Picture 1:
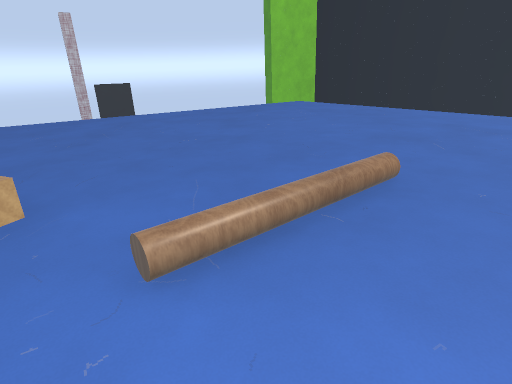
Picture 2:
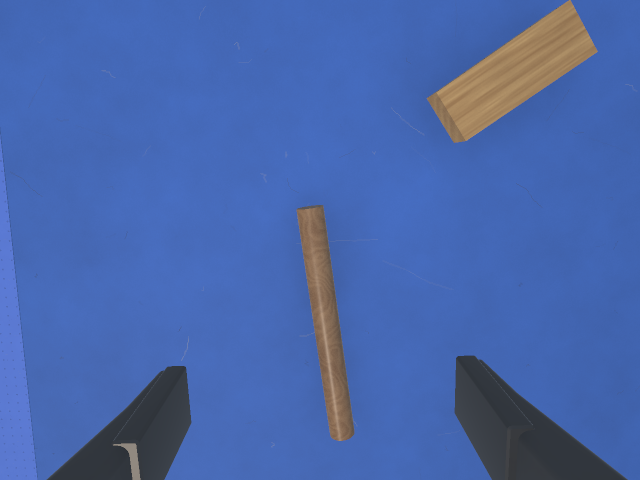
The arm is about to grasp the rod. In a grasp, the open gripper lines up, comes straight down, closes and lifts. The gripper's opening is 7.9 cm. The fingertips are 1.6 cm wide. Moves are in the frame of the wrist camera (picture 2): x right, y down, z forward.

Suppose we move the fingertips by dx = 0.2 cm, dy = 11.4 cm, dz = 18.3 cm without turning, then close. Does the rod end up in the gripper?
No
